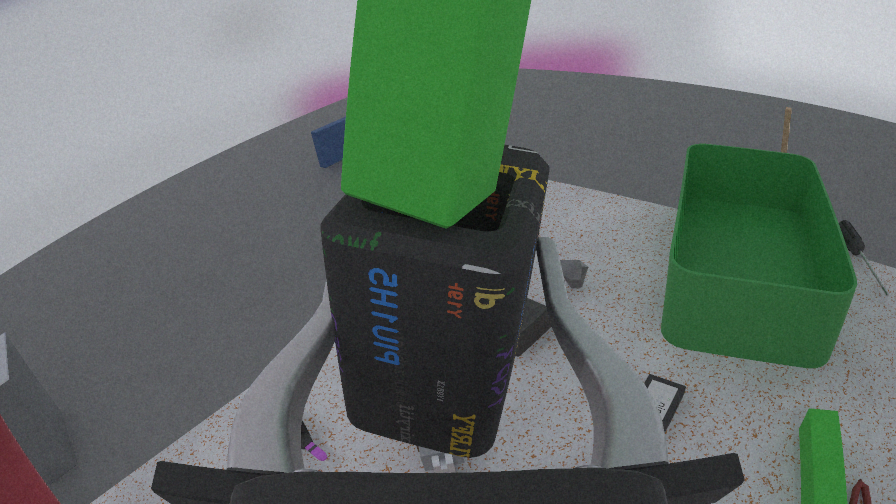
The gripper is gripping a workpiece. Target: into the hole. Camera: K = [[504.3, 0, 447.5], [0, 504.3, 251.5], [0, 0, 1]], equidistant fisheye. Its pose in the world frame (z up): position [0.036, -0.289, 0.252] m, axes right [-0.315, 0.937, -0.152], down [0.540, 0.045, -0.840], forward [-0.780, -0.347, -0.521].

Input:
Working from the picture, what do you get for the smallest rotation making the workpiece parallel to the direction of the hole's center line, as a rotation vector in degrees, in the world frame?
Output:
[3, 8, -2]
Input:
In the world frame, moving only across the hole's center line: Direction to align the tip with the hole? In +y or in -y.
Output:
+y
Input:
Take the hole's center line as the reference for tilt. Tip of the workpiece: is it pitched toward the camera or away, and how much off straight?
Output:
Toward, 6°
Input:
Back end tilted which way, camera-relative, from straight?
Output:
Away from the camera.
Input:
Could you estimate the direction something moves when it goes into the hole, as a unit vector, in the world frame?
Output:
[0.00, -0.21, -0.98]
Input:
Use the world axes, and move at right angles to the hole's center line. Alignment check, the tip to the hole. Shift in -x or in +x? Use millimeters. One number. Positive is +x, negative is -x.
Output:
-7
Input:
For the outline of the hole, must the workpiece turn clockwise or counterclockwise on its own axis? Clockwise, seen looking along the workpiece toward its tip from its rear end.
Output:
counterclockwise
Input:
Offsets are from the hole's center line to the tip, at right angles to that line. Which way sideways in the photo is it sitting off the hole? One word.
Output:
left
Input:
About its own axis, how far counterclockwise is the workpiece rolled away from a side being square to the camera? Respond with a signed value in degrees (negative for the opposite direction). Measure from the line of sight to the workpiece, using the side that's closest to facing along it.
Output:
-25
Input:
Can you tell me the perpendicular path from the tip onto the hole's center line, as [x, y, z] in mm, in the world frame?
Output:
[-7.3, 2.2, -0.5]
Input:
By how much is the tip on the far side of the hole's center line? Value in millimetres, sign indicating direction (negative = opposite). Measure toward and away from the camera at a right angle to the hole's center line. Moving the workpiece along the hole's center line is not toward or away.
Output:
-6
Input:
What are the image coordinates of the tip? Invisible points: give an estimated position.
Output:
[421, 193]
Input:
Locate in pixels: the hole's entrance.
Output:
[445, 186]
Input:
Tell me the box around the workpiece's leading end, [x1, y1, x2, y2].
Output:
[344, 165, 491, 228]
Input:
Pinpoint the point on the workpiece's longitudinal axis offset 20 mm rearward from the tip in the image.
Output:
[436, 80]
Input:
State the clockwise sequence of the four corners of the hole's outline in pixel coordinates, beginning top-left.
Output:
[406, 153], [517, 170], [496, 230], [362, 206]
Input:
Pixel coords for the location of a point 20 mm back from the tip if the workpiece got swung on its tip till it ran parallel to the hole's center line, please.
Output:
[423, 82]
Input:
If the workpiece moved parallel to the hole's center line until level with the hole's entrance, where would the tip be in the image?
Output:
[420, 202]
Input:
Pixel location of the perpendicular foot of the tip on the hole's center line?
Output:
[446, 177]
